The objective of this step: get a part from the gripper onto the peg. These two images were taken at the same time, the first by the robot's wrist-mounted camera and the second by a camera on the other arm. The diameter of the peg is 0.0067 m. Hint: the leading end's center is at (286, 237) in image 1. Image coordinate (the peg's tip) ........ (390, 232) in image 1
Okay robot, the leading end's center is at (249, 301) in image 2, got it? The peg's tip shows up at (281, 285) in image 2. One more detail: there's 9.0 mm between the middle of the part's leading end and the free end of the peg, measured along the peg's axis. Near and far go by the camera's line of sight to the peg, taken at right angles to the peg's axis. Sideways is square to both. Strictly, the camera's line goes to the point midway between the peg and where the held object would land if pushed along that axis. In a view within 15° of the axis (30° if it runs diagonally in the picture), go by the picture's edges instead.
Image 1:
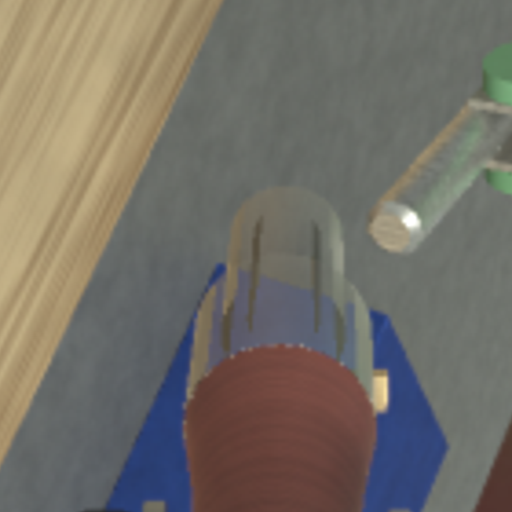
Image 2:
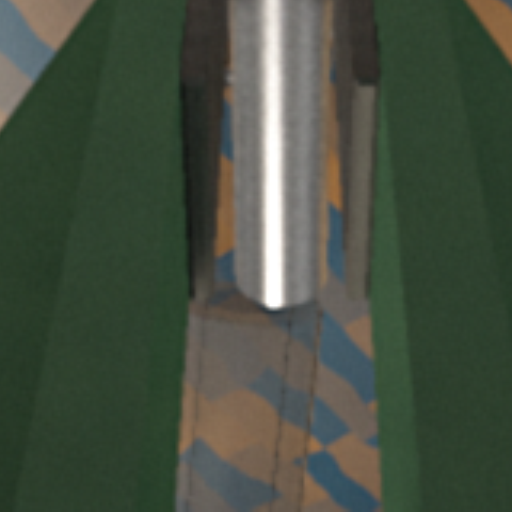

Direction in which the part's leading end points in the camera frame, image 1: [0.02, -0.47, 0.88]
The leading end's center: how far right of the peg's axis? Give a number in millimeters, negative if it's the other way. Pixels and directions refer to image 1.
-8
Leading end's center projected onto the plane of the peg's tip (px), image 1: (321, 200)
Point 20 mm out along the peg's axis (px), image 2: (281, 462)
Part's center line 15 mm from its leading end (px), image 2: (233, 465)
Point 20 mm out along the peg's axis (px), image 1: (313, 320)
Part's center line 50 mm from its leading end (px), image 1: (278, 467)
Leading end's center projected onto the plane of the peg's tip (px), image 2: (247, 217)
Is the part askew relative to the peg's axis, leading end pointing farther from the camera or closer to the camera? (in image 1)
Farther
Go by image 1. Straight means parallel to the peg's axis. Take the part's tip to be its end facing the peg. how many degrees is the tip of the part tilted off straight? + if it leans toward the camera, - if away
-21°
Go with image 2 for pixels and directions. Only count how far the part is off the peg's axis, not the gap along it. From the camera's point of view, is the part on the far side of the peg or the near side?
The far side
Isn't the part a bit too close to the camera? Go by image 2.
No
